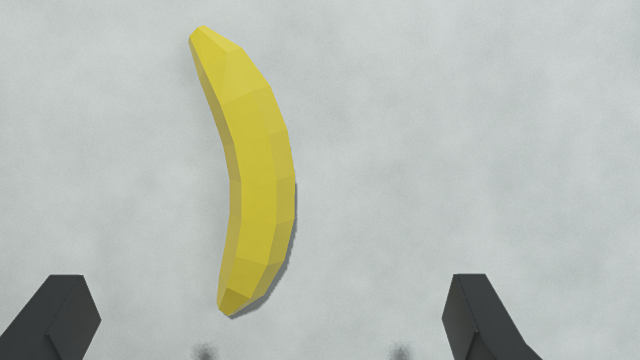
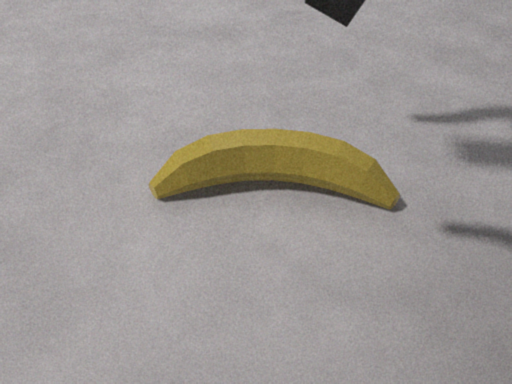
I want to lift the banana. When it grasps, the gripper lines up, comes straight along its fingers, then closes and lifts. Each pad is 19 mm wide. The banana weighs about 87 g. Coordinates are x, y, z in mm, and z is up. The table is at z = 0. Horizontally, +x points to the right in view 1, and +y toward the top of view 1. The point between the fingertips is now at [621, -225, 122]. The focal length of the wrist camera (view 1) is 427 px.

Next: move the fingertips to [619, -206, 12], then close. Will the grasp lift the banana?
Yes.

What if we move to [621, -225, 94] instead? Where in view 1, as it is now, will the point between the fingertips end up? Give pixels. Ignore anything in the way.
[278, 263]

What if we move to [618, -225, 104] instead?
[268, 274]
